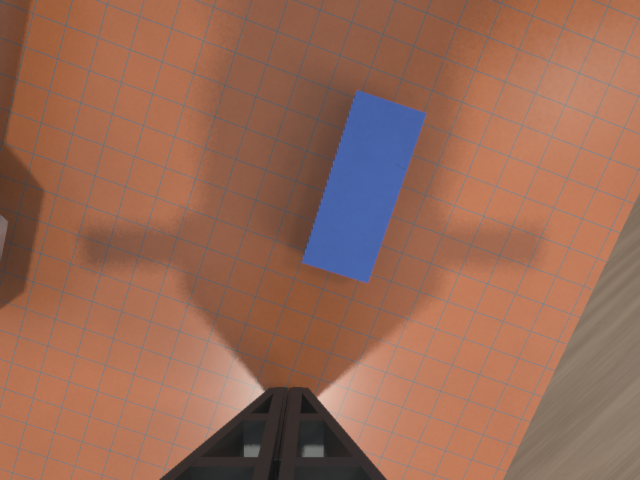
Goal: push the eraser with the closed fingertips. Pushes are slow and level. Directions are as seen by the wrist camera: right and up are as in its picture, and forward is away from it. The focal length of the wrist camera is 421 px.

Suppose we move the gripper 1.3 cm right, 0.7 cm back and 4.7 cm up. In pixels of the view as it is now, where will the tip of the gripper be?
(330, 258)

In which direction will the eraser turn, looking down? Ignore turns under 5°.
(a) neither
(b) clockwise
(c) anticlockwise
a
